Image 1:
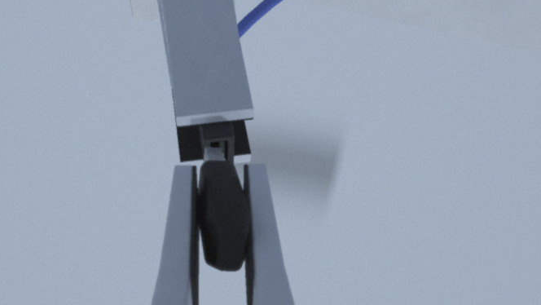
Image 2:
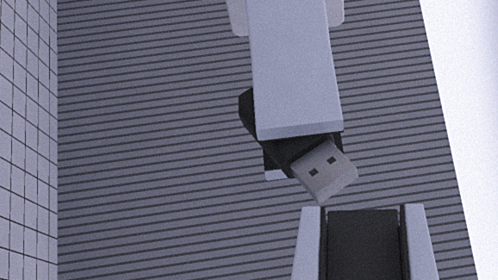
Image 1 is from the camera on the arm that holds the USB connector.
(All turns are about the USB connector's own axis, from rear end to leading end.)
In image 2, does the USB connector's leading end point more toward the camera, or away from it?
Toward
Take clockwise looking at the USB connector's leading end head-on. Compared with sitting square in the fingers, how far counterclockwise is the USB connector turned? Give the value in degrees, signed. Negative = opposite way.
6.9
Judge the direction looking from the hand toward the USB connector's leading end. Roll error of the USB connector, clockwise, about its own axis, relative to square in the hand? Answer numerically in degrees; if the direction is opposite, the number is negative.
6.9
